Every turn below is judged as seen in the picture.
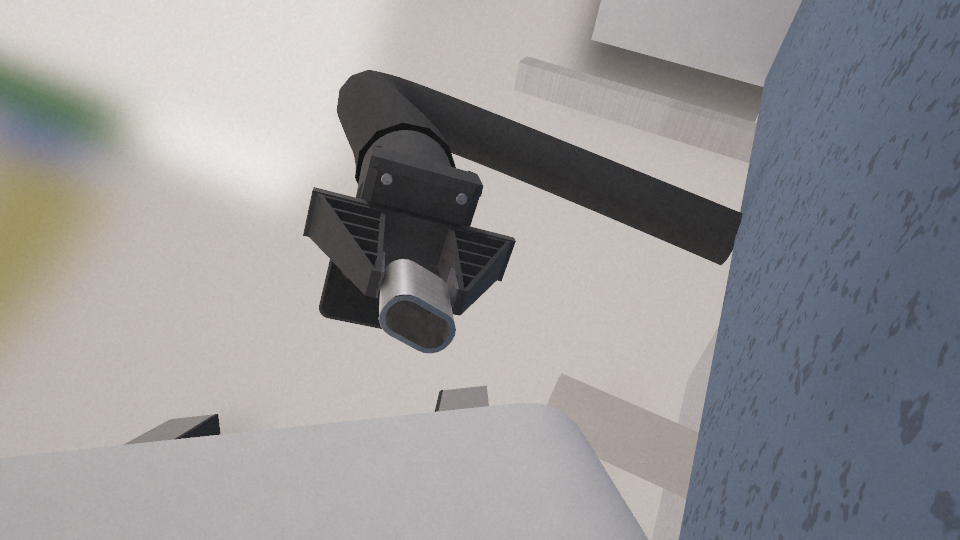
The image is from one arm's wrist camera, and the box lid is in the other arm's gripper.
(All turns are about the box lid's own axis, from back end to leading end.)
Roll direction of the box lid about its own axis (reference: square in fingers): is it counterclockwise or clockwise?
clockwise
